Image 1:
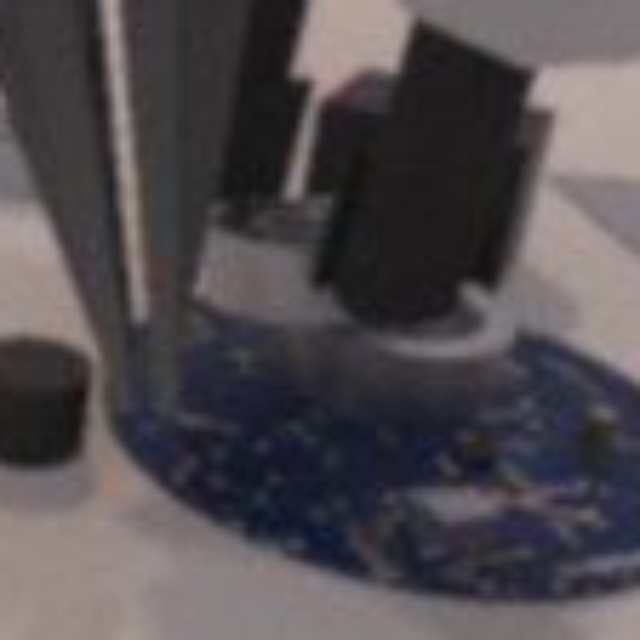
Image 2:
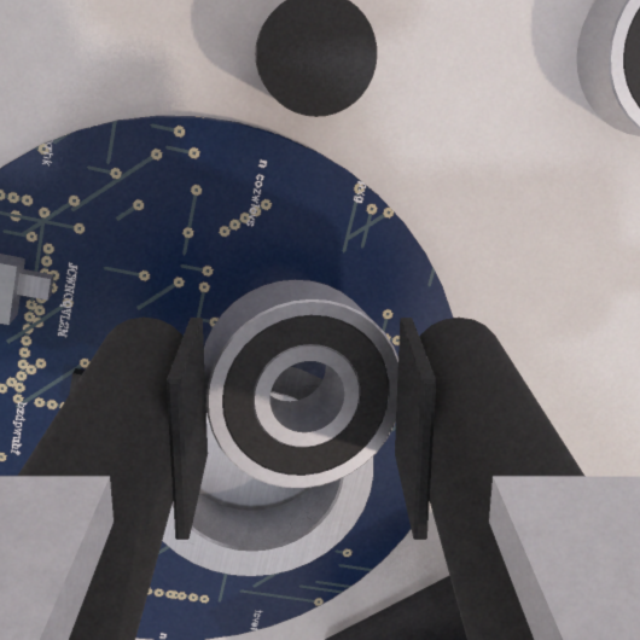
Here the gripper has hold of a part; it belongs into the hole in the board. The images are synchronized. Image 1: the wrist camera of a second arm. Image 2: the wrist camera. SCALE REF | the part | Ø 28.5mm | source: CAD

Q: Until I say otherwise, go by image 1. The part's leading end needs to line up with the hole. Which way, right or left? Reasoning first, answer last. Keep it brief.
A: Leading end at (292, 293), hole at (398, 303)
Gap along the axis ≈ 2.6 mm
Pushed straight in, it lands at (289, 308)
Its miss has a component of 105.2 px left
Scale that way ≈ 6.12 px/mm
Offset = 105.2 / 6.12 = 17.2 mm
=> right
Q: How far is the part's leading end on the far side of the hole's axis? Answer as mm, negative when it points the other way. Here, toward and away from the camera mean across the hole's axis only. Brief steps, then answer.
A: Image 1: leading end at (292, 293), hole at (398, 303)
Image 2: leading end at (292, 368), hole at (255, 473)
Let g be the gap along the axis, d the offset away from image 1's camera, and s the offset to the right in image 1
s ≈ -17.2 mm
In image 1 it looks -1.9 mm out along the axis: 0.93 g + 0.37 d + 0.01 s = -1.9
In image 2 it looks 6.3 mm across the axis (right is positive): 0.63 d - 0.77 s = 6.3
Solving: g = 2.5 mm, d = -11.0 mm
=> -11.0
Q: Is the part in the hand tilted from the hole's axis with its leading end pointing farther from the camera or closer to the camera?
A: closer
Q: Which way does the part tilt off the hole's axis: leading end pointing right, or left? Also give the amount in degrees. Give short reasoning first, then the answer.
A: Leading end at (292, 293)
10 mm back along its center line: (295, 233)
If it were straight, that would be at (303, 235)
The difference has a component of 7.7 px left
At about 6.36 px/mm, that's 7.7 / 6.36 = 1.2 mm
Its back end leans asin(1.2 / 10) = 7° that way, so its leading end points right
=> right, 7 deg
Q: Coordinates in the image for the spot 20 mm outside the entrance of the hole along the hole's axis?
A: (423, 190)
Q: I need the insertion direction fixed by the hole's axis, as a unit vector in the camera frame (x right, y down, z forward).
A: [-0.14, 0.87, 0.48]
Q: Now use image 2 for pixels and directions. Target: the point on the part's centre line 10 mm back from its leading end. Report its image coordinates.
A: (304, 392)
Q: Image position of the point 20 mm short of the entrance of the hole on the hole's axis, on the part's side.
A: (257, 546)
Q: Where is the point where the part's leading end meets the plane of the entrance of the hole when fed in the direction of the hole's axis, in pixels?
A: (291, 362)
